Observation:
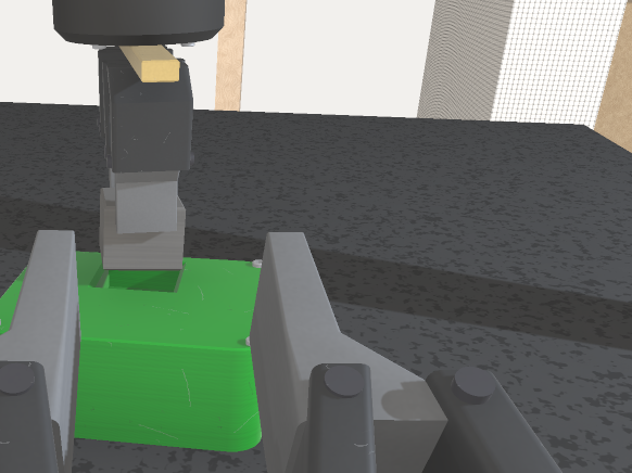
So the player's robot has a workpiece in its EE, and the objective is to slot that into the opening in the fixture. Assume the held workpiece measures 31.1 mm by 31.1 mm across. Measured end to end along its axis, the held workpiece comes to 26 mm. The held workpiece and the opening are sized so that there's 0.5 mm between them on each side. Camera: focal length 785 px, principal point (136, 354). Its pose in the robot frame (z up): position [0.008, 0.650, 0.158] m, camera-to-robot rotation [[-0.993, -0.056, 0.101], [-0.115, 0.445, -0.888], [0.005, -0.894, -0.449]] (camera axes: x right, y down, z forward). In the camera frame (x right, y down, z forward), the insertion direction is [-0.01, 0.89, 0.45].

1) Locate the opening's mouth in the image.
(139, 273)
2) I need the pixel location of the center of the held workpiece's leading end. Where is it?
(139, 258)
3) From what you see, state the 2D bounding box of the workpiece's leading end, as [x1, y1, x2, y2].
[101, 247, 179, 270]
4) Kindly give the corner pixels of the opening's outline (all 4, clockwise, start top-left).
(108, 258), (181, 263), (172, 290), (93, 285)
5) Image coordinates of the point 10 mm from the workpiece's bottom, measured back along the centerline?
(139, 234)
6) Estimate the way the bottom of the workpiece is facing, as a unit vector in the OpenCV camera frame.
[-0.04, 0.90, 0.43]
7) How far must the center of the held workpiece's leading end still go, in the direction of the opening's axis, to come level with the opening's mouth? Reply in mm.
7.8 mm
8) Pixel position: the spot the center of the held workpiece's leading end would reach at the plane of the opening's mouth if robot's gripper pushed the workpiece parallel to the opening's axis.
(138, 276)
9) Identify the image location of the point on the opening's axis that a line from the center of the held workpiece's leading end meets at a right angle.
(139, 256)
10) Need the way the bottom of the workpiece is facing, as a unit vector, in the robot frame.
[0.03, 0.02, -1.00]
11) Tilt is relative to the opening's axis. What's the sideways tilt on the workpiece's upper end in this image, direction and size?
Right, 2°
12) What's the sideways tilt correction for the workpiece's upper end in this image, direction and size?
Left, 2°
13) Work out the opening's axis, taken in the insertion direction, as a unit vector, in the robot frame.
[0.00, 0.00, -1.00]
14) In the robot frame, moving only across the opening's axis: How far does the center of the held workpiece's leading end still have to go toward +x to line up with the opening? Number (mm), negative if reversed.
0.3
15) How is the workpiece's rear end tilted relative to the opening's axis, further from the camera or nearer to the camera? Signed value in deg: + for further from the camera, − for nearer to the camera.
1
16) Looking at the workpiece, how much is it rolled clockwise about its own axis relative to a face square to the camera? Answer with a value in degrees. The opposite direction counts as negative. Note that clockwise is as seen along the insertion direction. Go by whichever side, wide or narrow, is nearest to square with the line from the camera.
-6
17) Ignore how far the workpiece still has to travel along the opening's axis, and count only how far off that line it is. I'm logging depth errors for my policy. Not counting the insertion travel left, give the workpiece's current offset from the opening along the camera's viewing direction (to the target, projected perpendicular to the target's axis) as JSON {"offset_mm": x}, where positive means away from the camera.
{"offset_mm": -2.8}
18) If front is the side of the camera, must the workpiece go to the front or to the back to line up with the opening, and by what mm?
To the back, 2.8 mm.
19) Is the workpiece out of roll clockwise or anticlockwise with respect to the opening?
anticlockwise
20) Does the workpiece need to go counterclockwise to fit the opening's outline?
No
